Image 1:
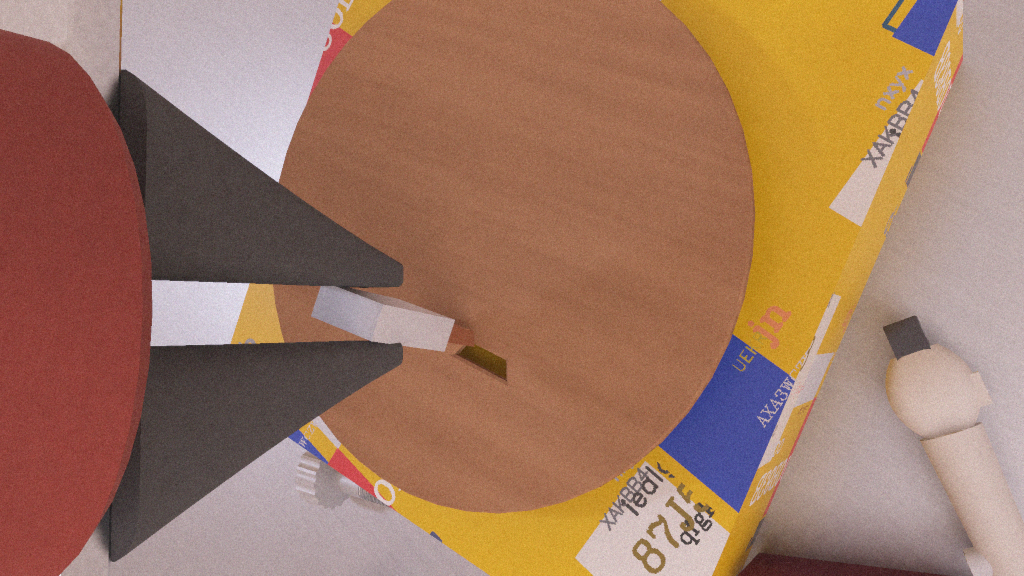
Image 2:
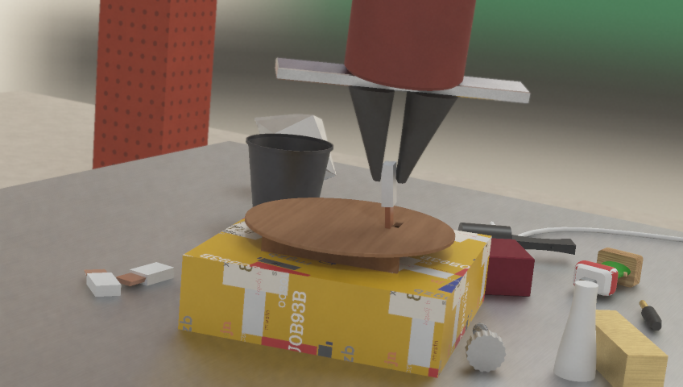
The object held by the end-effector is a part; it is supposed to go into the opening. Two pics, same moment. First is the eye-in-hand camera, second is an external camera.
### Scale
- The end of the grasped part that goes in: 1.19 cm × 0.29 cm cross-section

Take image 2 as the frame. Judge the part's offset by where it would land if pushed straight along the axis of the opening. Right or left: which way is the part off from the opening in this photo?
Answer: It's off to the left.
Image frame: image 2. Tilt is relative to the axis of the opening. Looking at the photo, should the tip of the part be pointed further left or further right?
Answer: It should be pointed further left.
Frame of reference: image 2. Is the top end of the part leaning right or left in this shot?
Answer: Left.
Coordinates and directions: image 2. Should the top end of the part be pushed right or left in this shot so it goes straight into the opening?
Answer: Right.
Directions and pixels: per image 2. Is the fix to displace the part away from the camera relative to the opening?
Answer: Yes
